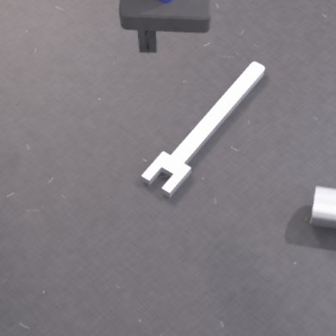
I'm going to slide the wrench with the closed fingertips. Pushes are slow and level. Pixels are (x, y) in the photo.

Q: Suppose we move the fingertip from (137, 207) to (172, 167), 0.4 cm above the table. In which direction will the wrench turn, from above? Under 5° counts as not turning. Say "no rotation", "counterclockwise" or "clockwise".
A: no rotation
